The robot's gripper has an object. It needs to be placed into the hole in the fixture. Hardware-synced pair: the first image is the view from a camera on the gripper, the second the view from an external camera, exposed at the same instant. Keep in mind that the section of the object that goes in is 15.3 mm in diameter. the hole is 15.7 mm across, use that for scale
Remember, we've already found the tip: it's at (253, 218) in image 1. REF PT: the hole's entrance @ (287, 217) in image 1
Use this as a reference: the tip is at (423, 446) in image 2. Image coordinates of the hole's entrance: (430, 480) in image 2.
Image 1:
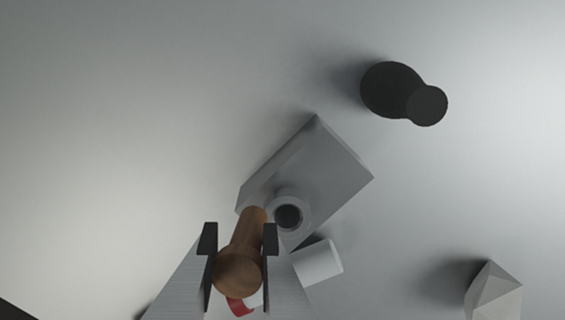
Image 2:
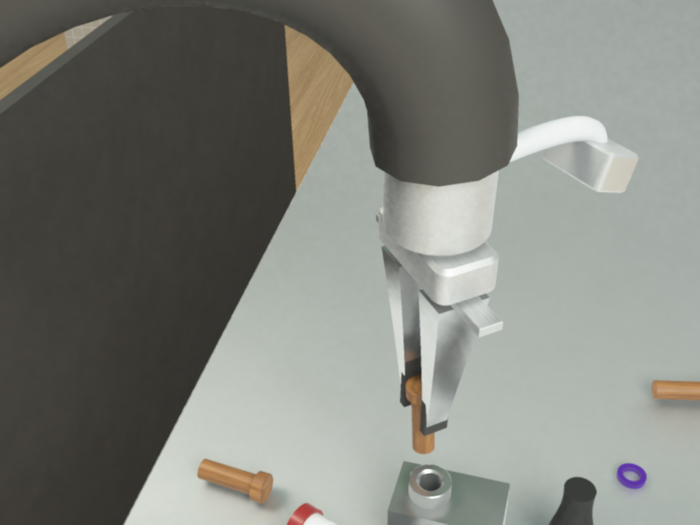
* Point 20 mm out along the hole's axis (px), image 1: (288, 234)
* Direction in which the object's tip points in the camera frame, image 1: [0.06, -0.30, 0.95]
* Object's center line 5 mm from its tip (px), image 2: (423, 440)
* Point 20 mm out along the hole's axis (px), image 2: (431, 459)
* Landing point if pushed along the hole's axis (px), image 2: (423, 458)
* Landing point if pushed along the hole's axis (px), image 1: (255, 208)
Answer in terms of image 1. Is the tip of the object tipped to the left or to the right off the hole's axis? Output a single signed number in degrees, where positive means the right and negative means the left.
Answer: 4
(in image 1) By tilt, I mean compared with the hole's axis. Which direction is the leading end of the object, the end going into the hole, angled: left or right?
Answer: right
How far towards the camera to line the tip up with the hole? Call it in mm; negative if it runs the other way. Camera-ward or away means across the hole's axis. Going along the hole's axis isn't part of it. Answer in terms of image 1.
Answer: -5.3
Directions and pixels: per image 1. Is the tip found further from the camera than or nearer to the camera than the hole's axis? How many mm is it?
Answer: Nearer, 5.3 mm
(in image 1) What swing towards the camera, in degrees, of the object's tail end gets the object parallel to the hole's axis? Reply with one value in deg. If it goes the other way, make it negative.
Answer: 0
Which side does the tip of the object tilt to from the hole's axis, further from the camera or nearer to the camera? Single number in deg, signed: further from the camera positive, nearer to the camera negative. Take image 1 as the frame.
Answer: 0
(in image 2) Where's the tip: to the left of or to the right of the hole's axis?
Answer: Left
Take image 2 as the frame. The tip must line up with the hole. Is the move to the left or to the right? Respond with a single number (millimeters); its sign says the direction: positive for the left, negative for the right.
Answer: -5.5
